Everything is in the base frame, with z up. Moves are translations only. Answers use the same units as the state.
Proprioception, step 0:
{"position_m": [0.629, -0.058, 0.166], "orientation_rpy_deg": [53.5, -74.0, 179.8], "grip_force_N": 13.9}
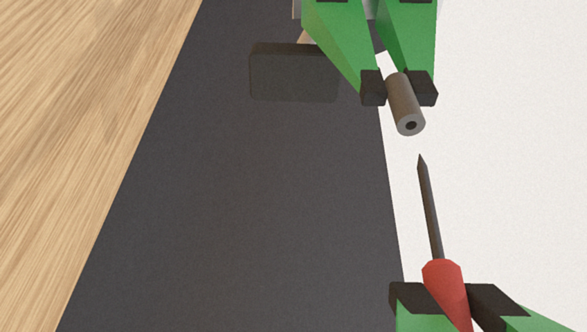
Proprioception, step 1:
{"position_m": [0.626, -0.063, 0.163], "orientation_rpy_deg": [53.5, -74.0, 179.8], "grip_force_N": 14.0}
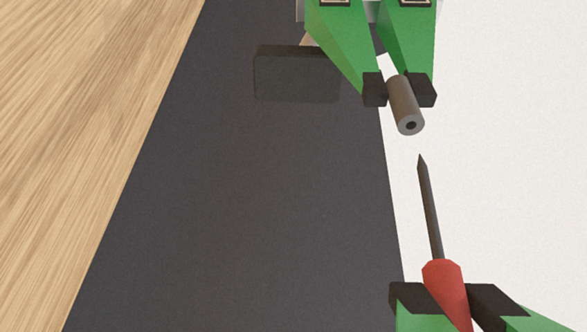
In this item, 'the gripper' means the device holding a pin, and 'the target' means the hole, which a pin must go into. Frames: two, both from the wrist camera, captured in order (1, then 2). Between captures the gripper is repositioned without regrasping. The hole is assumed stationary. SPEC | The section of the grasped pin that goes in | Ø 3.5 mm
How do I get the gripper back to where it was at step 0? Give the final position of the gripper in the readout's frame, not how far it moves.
[0.629, -0.058, 0.166]
